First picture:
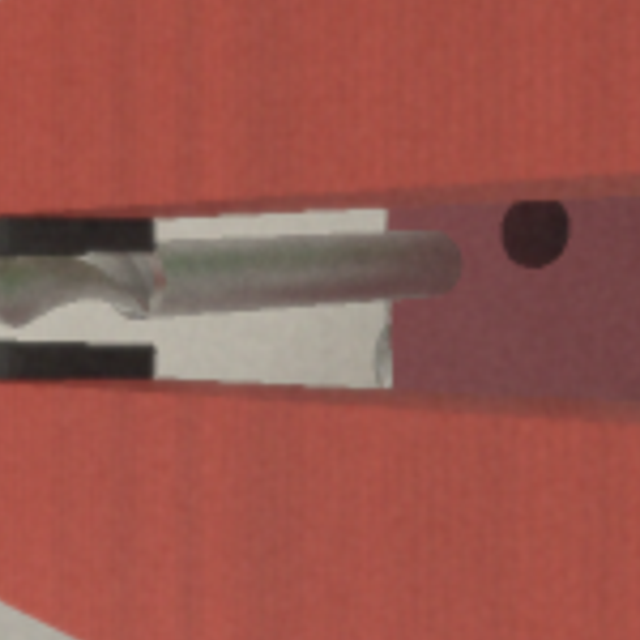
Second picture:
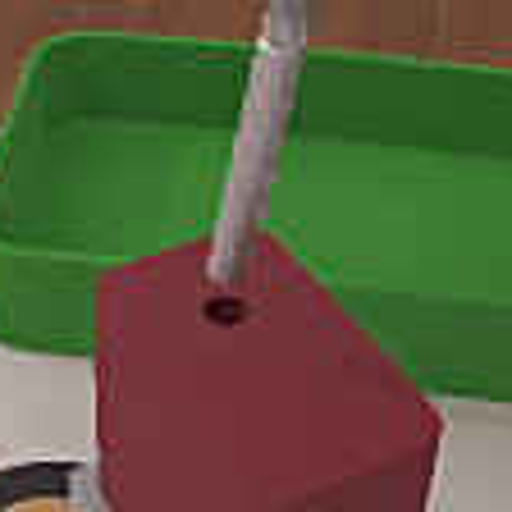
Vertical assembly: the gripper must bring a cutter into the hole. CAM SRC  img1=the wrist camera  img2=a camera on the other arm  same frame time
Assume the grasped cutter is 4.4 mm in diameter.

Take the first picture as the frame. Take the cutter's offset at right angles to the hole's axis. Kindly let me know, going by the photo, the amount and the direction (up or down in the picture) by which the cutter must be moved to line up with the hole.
Up, 2.9 mm

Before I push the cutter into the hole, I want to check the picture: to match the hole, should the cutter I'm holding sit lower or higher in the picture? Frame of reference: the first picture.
higher

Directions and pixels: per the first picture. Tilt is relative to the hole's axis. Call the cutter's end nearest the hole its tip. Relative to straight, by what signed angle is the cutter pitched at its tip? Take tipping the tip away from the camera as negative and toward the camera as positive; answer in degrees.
-7°

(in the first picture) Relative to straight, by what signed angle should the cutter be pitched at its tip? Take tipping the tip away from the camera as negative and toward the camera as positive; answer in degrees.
+7°

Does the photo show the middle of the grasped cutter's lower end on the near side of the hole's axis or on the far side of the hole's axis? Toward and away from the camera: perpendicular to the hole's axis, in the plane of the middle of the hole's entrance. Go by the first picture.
Far side

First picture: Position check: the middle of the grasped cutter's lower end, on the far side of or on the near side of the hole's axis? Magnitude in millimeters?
1.2 mm to the far side
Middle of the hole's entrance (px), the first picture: (534, 230)
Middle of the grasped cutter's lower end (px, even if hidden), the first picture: (434, 263)
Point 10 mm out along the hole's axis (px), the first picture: (433, 217)
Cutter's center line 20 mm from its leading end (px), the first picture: (240, 274)
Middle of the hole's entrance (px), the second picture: (226, 310)
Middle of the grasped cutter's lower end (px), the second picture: (226, 273)
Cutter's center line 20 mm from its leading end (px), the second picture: (262, 123)
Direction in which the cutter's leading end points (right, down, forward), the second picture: [-0.10, 0.60, 0.80]
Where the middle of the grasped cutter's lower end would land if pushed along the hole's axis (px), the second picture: (223, 329)
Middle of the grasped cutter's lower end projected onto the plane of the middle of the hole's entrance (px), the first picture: (512, 271)

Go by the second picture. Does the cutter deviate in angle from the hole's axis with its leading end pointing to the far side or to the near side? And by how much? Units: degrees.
3 degrees to the far side
